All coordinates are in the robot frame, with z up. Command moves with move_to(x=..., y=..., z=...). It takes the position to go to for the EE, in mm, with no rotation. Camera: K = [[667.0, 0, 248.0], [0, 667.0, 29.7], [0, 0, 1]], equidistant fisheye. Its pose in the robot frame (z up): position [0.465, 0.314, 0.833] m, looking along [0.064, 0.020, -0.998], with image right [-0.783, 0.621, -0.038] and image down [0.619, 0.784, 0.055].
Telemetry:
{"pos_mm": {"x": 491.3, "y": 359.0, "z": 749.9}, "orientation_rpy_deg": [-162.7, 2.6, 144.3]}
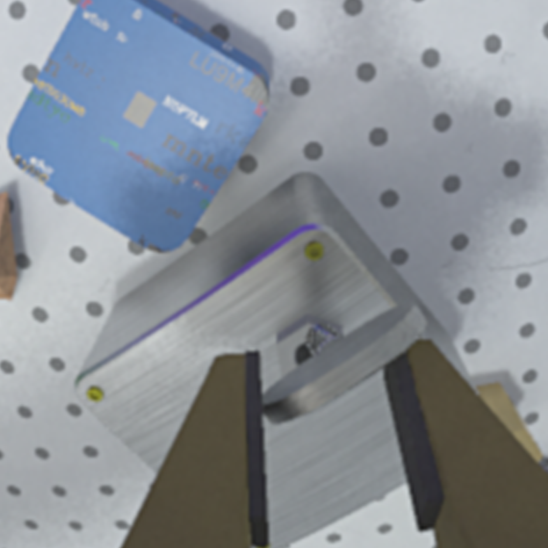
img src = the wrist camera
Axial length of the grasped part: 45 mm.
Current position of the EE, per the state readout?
{"x": 491.3, "y": 359.0, "z": 749.9}

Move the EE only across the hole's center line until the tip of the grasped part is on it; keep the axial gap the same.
move_to(x=496.6, y=363.7, z=749.9)

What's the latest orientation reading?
[-162.7, 2.6, 144.3]

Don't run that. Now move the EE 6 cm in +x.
move_to(x=551.3, y=359.0, z=749.9)
